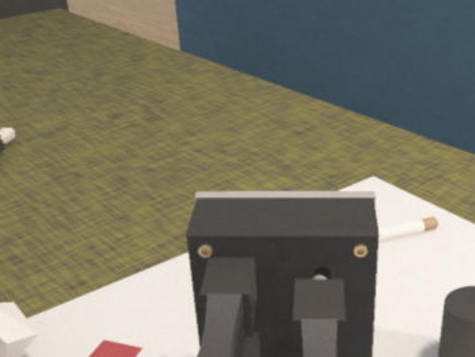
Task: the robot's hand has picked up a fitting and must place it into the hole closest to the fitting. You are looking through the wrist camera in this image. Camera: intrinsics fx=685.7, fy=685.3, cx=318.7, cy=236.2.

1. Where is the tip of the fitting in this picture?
[319, 285]
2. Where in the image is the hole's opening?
[322, 277]
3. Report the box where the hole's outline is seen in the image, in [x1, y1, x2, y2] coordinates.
[313, 266, 330, 288]
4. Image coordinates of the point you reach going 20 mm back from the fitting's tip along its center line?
[319, 327]
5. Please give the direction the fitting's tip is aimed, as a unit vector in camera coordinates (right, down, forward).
[0.00, -0.52, 0.85]
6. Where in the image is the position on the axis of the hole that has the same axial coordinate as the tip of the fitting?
[322, 287]
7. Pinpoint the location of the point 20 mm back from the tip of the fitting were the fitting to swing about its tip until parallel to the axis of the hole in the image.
[319, 327]
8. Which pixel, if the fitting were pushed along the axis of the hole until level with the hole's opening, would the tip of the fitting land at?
[319, 276]
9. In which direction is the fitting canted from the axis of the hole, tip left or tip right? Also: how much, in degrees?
0°
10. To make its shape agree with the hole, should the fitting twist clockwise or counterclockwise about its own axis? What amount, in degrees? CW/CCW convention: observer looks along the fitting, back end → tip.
0°
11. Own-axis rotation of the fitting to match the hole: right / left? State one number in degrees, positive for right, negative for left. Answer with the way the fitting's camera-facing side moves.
0
